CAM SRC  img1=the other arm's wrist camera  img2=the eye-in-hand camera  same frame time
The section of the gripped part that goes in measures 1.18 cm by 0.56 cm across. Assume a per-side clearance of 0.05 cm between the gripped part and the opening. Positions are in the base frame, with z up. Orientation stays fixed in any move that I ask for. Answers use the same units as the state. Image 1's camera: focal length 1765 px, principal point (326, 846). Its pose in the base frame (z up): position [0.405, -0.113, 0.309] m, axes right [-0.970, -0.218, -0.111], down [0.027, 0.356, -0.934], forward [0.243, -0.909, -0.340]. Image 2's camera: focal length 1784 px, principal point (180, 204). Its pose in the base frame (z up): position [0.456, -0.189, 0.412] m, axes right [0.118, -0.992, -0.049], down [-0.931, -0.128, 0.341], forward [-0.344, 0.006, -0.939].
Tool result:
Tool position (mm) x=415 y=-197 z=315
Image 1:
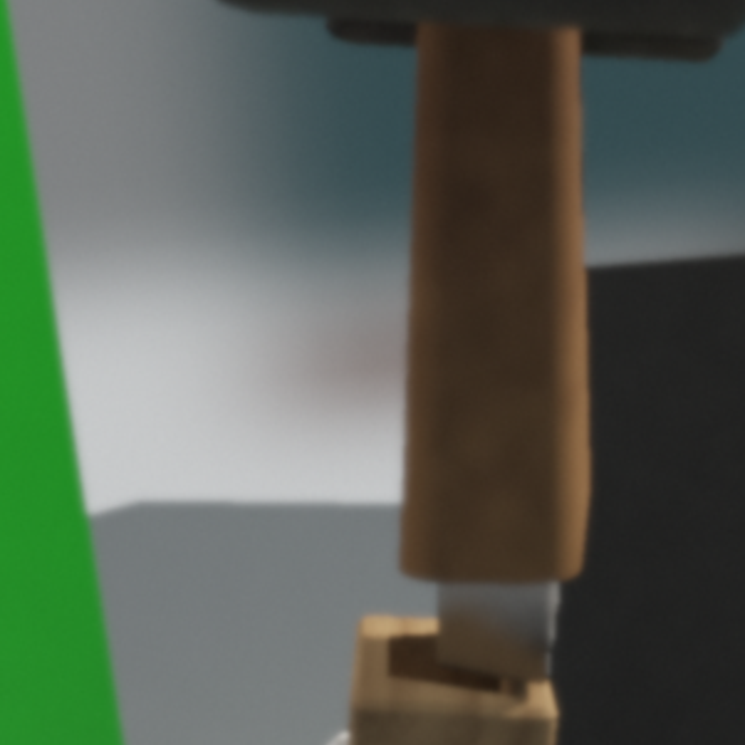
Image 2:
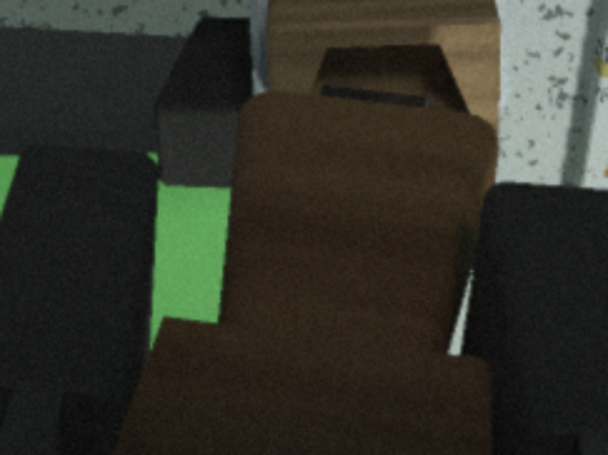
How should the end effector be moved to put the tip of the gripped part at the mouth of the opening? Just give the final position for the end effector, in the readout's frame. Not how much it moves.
x=418 y=-198 z=314
